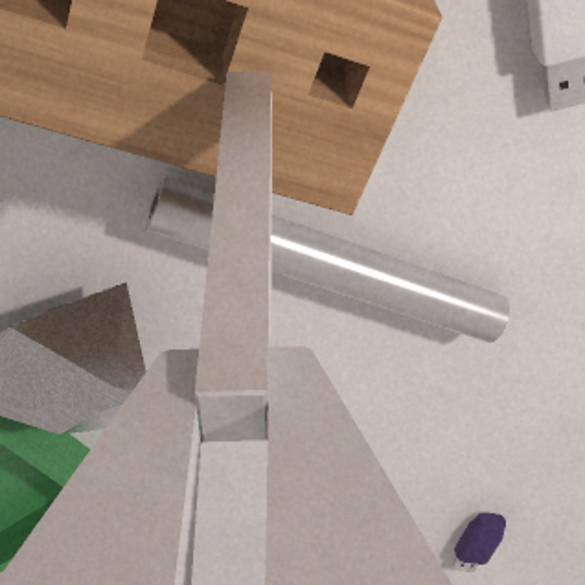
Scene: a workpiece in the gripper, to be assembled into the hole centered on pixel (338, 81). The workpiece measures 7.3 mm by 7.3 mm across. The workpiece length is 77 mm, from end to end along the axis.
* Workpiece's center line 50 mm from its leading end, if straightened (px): (256, 260)
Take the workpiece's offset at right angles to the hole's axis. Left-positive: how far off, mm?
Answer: 15.1 mm
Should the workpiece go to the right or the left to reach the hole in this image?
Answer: The right
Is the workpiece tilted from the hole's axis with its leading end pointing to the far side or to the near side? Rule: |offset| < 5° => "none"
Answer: none
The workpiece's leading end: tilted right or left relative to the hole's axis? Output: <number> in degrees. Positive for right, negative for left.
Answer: 2
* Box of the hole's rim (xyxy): [307, 51, 370, 109]
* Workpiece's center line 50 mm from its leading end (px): (241, 266)
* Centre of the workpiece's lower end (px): (250, 91)
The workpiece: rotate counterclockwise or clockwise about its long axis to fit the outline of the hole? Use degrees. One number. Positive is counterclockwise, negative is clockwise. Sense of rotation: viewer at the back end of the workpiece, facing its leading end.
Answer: -21
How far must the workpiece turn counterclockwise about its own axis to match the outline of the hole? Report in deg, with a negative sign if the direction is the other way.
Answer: -21
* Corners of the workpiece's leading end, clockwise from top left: (227, 71), (271, 70), (272, 110), (229, 111)
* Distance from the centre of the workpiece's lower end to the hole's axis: 15.1 mm
